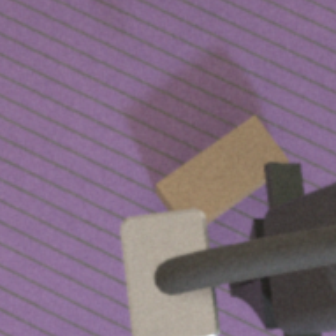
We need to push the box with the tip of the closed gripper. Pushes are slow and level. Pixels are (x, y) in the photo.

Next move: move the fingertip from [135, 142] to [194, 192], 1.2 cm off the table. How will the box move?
It slides, and turns counterclockwise by about 35° (seen from above).
